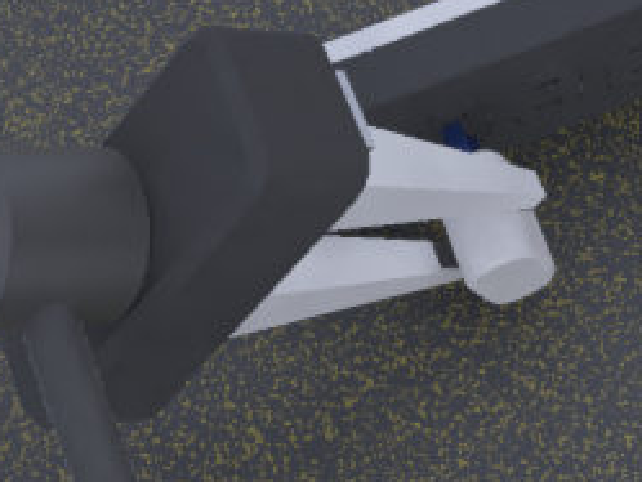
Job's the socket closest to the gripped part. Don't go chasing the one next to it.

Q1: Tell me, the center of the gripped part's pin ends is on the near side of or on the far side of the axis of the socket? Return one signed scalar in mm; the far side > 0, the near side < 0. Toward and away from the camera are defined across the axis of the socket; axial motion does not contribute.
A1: -2.8

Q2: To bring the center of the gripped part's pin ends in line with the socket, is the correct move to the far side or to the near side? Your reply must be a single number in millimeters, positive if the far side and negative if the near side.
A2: 2.8

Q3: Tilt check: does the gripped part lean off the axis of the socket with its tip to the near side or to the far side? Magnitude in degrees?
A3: 1° to the near side

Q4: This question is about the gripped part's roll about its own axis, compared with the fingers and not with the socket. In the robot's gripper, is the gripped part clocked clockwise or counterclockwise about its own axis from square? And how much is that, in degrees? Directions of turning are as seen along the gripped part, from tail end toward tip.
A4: 31° clockwise

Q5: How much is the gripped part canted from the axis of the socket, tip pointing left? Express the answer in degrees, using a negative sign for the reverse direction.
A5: -4

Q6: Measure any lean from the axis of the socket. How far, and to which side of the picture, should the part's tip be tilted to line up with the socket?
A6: 4° to the left
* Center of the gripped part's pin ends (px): x=457, y=132
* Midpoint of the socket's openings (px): x=455, y=131
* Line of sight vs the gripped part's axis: 63°
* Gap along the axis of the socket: 2.2 mm
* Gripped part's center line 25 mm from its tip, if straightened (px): x=488, y=199
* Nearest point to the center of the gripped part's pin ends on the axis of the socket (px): x=457, y=136
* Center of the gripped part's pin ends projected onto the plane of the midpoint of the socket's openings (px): x=455, y=126
